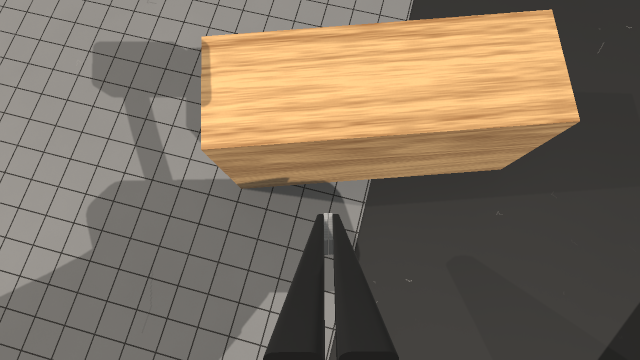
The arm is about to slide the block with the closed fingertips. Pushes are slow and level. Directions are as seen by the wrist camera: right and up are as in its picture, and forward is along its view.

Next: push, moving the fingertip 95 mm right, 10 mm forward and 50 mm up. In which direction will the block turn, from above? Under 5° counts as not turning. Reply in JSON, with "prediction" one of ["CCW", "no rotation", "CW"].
{"prediction": "CCW"}

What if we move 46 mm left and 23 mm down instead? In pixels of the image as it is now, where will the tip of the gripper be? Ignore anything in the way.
(216, 275)

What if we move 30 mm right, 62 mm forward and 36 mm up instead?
(378, 145)

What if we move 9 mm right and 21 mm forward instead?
(346, 215)
